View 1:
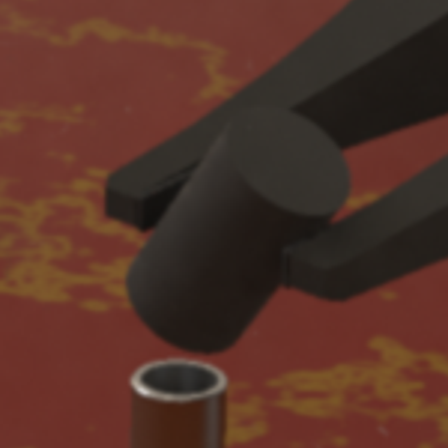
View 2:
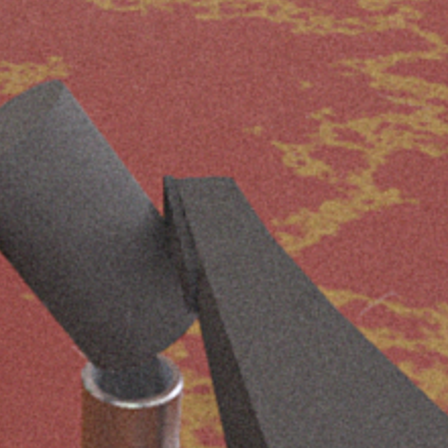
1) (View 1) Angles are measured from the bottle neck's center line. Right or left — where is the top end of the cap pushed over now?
It is pushed over to the right.
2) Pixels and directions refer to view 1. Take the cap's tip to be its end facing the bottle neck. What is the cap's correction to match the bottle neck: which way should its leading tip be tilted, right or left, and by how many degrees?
Right, 25 degrees
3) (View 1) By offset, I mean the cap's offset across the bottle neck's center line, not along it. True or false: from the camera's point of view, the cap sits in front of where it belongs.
False
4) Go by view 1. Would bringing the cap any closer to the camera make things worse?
No
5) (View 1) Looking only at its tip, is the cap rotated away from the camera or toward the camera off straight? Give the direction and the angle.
Away from the camera, 26°
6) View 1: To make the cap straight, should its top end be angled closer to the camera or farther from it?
It should be angled farther from the camera.
